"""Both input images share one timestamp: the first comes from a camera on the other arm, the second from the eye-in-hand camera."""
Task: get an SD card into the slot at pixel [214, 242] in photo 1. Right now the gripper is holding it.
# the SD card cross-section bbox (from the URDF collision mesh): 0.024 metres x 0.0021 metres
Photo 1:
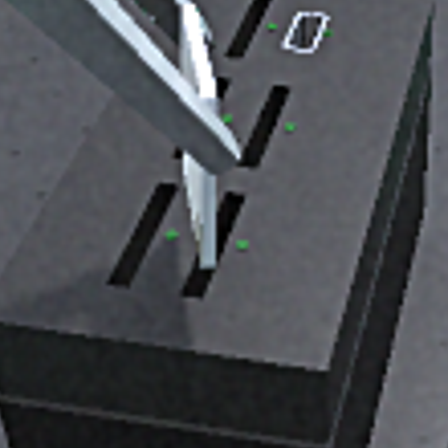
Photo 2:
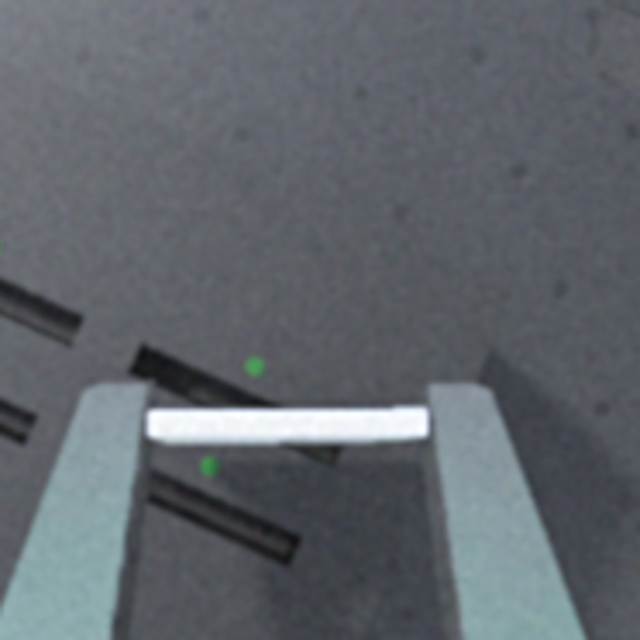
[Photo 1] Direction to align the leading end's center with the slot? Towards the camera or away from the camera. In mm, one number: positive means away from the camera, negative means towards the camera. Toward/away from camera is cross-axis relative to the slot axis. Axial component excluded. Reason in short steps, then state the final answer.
Leading end at [198, 216], slot at [214, 242]
Gap along the axis ≈ 10.4 mm
Pushed straight in, it lands at [203, 262]
Its miss has a component of 18.8 px towards the camera
Scale that way ≈ 4.17 px/mm
Offset = 18.8 / 4.17 = 4.5 mm
Answer: 4.5
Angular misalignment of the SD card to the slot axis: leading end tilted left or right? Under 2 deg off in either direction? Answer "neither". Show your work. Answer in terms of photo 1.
Leading end at [198, 216]
30 mm back along its center line: [198, 60]
If it were straight, that would be at [180, 62]
The difference has a component of 17.4 px right
At about 7.13 px/mm, that's 17.4 / 7.13 = 2.4 mm
Its rear end leans asin(2.4 / 30) = 5° that way, so its leading end points left
Answer: left
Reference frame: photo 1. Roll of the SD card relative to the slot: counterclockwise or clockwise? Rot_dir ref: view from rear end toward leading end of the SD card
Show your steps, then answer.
Across its leading end, its midline runs from [191, 217] to [205, 215]
Matched to the slot, that would run from [192, 215] to [205, 217]
So it's rolled about 25° counterclockwise
Answer: counterclockwise
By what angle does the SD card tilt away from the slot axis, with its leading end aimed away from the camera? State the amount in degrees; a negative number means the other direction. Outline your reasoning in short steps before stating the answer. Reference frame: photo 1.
Leading end at [198, 216]
30 mm back along its center line: [198, 60]
If it were straight, that would be at [180, 62]
The difference has a component of 1.5 px away from the camera
At about 4.0 px/mm, that's 1.5 / 4.0 = 0.4 mm
Its rear end leans asin(0.4 / 30) = 1° that way, so its leading end points towards the camera
Answer: -1
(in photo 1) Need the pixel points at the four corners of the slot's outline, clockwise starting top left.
[225, 191], [247, 194], [202, 299], [179, 295]
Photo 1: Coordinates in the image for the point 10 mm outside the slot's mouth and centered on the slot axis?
[210, 198]
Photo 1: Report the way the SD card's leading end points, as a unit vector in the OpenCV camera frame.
[-0.13, 0.78, 0.61]
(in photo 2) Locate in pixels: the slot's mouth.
[237, 405]
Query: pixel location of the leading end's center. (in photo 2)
[279, 432]
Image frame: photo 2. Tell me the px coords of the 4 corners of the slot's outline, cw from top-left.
[141, 341], [348, 436], [334, 468], [126, 373]
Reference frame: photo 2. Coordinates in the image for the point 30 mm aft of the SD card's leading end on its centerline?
[288, 424]
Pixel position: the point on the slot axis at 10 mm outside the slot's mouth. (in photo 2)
[238, 409]
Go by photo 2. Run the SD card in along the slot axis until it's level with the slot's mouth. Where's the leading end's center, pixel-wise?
[276, 426]
